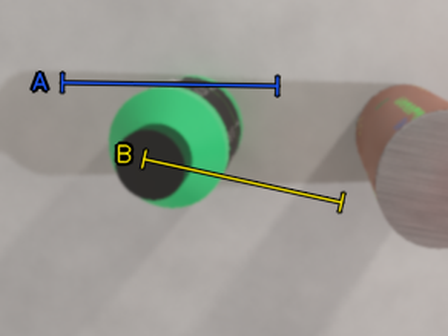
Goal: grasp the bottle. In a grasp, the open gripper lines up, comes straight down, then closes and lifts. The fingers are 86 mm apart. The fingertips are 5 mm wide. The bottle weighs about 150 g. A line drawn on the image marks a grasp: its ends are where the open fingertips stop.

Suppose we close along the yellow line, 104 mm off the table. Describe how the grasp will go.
A finger hits the bottle on the way in.
